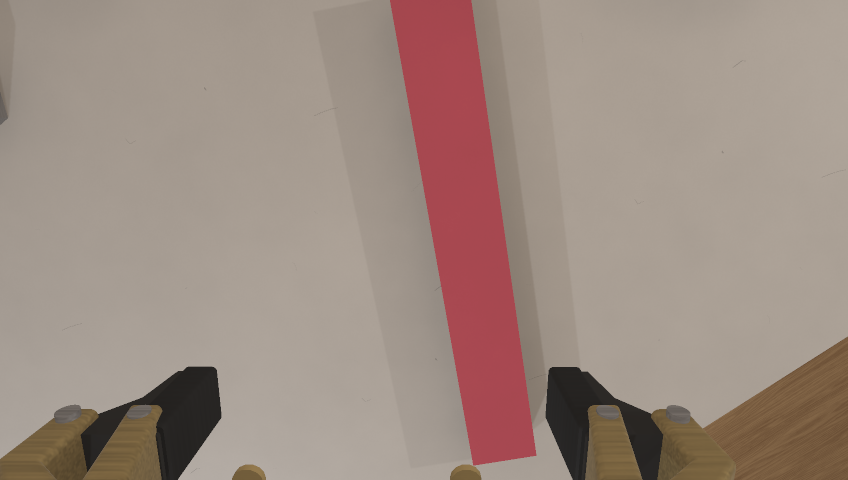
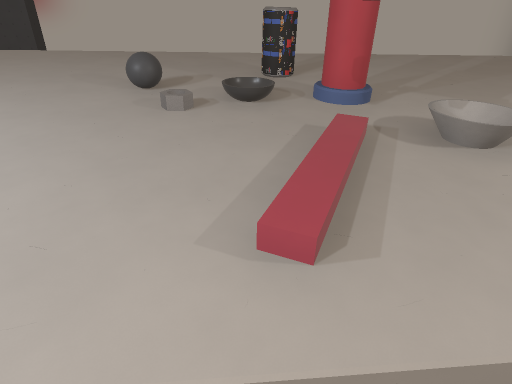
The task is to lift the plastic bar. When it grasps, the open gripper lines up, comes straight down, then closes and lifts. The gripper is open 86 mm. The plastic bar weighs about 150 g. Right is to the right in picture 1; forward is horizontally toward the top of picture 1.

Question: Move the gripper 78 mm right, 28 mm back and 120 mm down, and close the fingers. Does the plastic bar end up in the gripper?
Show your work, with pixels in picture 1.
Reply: Open fingertips: (468, 316) and (630, 316)
Their height above the table: 13 mm
Way in: a finger hits the plastic bar at (467, 307).
Answer: No
